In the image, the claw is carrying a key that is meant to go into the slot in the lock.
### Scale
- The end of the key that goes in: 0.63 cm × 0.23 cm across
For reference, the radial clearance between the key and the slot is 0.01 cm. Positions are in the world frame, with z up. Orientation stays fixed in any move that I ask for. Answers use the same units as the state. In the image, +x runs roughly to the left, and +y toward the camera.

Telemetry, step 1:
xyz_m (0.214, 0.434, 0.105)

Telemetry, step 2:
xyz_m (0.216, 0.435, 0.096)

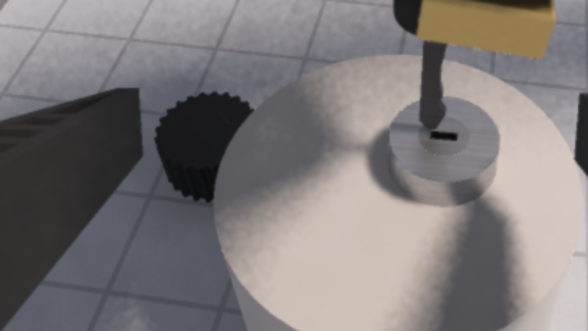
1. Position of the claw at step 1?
(0.214, 0.434, 0.105)
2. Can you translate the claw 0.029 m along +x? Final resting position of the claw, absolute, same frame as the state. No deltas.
(0.245, 0.435, 0.096)
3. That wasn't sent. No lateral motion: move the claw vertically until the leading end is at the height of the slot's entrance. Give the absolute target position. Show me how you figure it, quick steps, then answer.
Now at (0.216, 0.435, 0.096)
Move by (0.000, 0.000, -0.002)
x: 0.216 + 0.000 = 0.216
y: 0.435 + 0.000 = 0.435
z: 0.096 - 0.002 = 0.094
Answer: (0.216, 0.435, 0.094)
